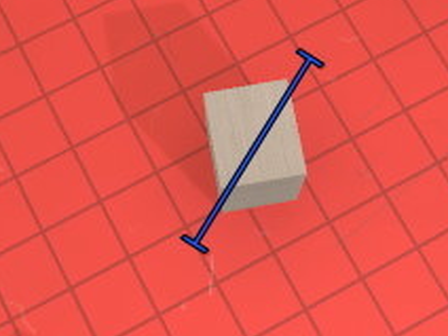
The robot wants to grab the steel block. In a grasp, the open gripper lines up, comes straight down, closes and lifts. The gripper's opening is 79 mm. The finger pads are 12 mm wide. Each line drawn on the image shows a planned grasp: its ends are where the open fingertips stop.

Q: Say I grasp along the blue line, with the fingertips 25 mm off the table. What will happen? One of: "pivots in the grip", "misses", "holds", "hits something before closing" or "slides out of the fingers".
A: holds
